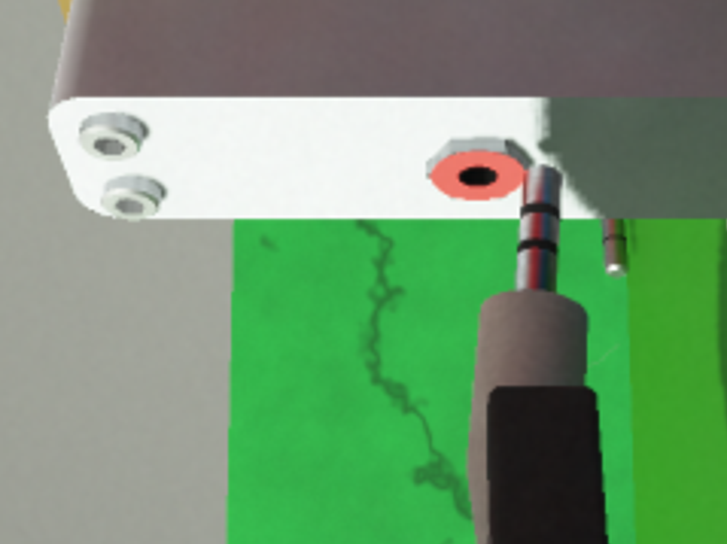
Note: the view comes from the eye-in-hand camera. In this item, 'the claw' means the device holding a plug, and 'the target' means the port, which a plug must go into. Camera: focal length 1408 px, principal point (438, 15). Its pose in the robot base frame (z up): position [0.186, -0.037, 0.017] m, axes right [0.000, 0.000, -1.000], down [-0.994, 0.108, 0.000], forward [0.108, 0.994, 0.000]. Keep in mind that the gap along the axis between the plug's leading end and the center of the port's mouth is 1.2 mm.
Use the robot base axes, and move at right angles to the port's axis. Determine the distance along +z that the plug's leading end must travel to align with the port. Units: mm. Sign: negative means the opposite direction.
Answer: 5.7
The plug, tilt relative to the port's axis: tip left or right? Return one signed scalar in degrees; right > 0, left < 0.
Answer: 6
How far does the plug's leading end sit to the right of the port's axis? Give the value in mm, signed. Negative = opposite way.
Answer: 5.9
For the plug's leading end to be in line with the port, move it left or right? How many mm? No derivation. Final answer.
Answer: 5.9 mm left
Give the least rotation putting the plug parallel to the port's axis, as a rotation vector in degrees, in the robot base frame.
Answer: [3, -5, 0]
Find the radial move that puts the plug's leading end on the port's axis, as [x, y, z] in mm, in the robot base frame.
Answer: [-1.4, 2.3, 5.7]
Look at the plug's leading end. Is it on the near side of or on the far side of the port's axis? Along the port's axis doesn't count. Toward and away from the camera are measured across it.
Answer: near side
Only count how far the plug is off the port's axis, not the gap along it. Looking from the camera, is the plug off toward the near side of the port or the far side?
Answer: Near side
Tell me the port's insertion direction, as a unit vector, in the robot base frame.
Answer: [0.85, 0.53, 0.00]
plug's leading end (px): (543, 171)
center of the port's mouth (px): (477, 176)
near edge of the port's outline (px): (477, 165)
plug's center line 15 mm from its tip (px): (533, 326)
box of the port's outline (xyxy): [457, 165, 498, 186]
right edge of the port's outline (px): (498, 175)
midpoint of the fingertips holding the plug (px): (534, 443)
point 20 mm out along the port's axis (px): (482, 384)
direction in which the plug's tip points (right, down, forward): [0.10, -0.78, 0.62]
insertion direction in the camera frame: [0.00, -0.79, 0.62]
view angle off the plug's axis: 58°
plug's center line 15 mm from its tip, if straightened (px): (551, 327)
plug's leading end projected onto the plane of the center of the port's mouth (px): (542, 160)
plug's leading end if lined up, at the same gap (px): (478, 187)
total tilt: 6°
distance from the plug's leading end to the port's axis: 6.3 mm
